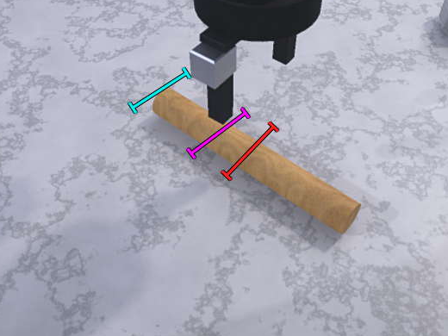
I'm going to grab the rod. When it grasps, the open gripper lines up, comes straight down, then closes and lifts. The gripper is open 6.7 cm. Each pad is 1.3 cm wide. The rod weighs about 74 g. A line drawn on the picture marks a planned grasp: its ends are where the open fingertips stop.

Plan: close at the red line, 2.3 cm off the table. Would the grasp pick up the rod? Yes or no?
No
